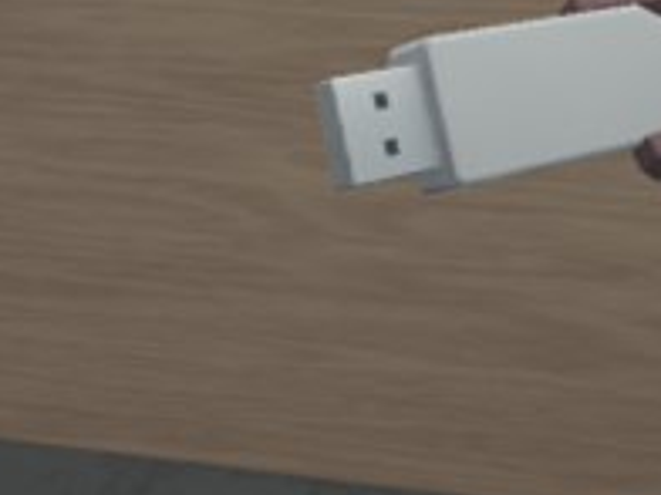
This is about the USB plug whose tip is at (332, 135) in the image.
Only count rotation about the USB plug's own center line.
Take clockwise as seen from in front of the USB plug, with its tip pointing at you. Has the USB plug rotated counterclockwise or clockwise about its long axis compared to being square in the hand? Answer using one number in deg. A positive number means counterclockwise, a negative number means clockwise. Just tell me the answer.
-24
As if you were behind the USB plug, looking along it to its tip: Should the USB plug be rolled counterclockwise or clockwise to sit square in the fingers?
clockwise
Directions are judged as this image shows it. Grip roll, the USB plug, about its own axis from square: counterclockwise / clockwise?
clockwise
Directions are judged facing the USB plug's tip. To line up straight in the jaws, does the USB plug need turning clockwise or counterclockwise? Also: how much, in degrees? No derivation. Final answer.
counterclockwise, 24 deg
